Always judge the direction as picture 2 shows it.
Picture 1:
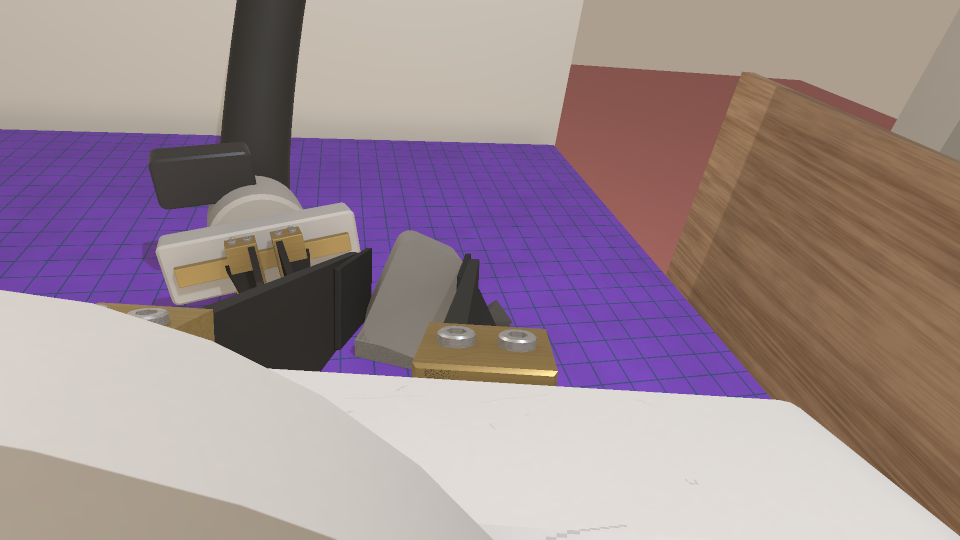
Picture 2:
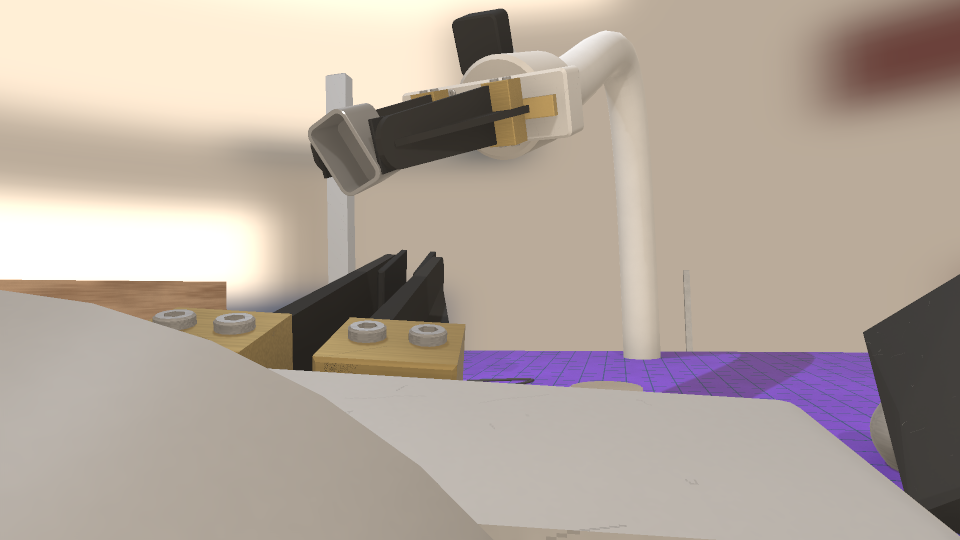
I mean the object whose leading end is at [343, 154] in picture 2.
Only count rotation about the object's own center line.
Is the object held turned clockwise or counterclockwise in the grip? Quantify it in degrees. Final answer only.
counterclockwise, 22.1°

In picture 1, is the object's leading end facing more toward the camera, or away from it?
away

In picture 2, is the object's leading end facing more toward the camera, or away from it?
toward
